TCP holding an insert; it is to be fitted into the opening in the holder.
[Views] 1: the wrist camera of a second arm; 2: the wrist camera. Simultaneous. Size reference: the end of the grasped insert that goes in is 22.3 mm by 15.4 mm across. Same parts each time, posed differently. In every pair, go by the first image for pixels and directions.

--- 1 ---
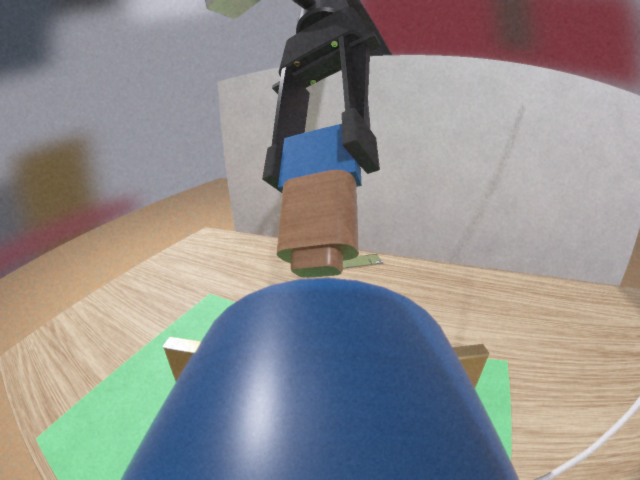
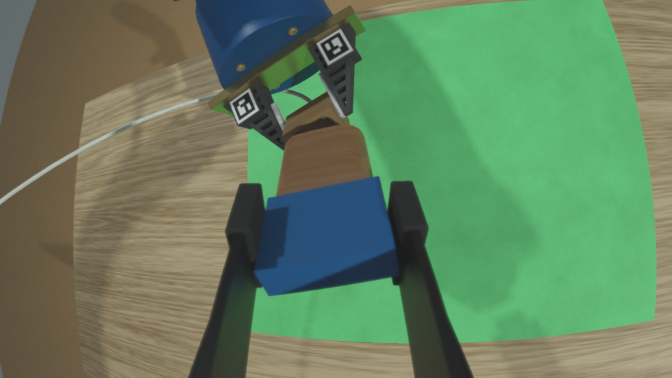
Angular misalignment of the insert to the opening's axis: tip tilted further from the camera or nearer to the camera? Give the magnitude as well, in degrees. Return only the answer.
0°
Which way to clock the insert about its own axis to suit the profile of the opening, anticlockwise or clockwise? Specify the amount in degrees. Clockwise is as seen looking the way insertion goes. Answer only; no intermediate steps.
anticlockwise, 20°
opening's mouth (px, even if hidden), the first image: (327, 291)

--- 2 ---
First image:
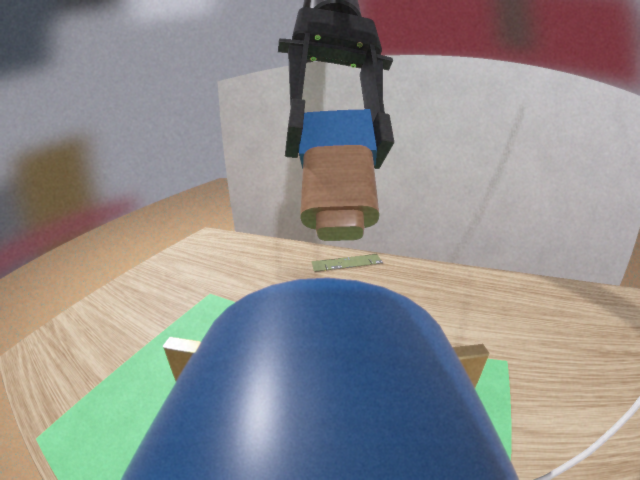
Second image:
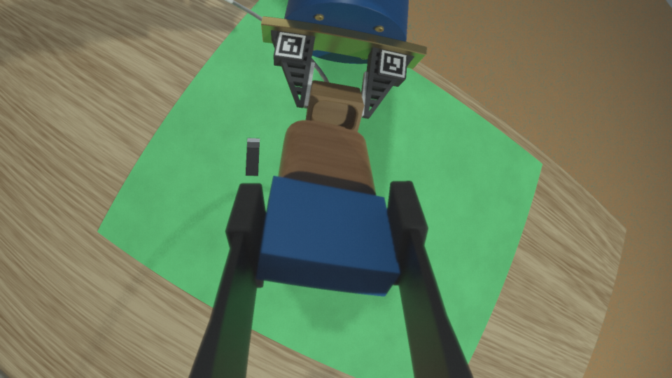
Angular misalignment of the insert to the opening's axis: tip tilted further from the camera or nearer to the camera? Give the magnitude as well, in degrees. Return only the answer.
nearer, 2°
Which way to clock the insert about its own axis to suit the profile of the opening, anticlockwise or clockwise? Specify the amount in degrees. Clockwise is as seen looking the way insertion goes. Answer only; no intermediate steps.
anticlockwise, 5°
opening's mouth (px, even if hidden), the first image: (327, 291)

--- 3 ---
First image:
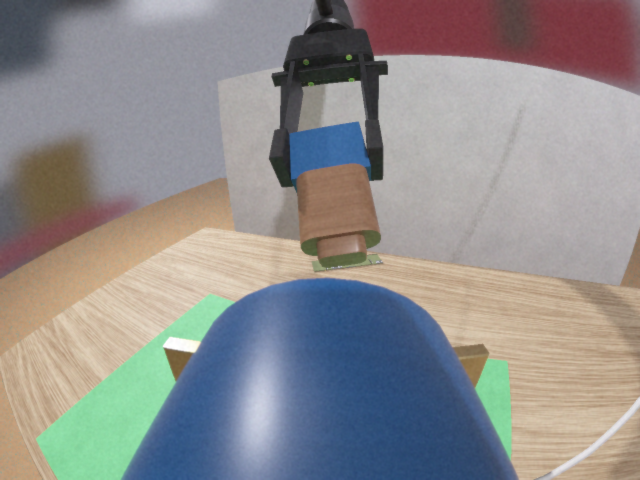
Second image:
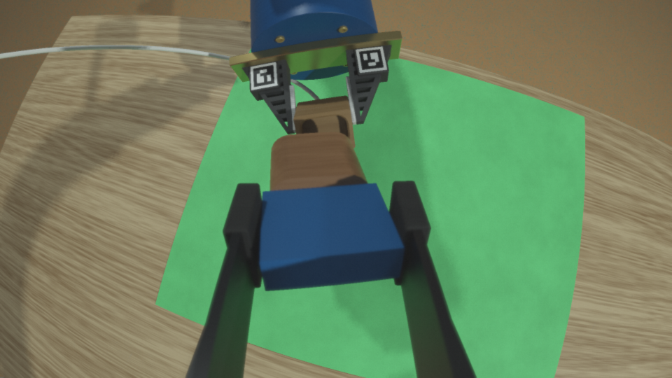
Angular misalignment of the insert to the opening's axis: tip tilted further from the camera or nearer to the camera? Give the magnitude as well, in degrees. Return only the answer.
nearer, 2°
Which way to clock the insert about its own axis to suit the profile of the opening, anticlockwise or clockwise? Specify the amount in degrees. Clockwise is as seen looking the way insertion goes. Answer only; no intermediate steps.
anticlockwise, 8°
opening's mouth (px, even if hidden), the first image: (327, 291)

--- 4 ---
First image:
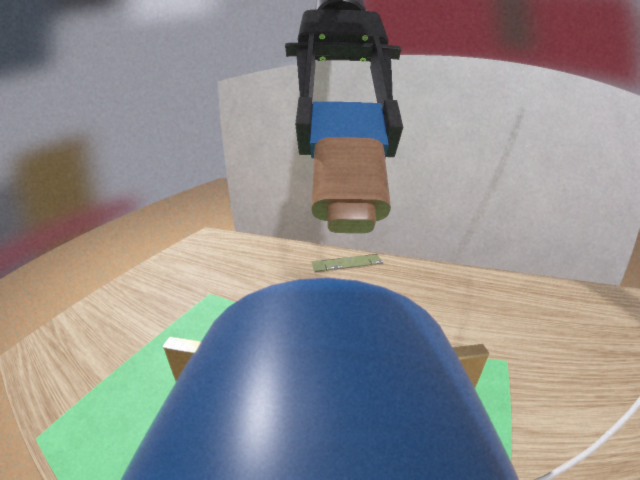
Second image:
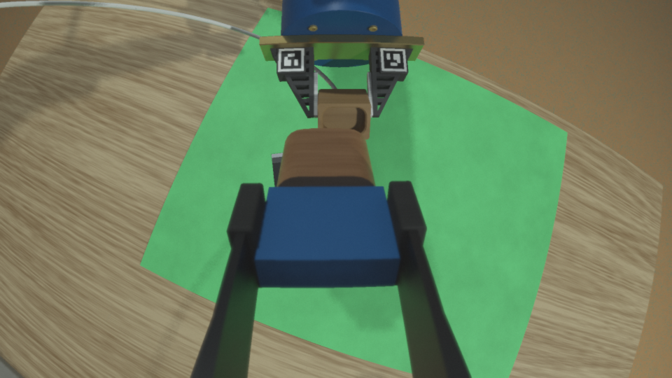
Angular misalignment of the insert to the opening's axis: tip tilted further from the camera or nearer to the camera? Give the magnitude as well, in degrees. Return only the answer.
0°
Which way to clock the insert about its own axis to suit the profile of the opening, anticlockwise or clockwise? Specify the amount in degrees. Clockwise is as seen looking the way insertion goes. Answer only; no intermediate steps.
anticlockwise, 1°
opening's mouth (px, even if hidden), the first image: (327, 291)
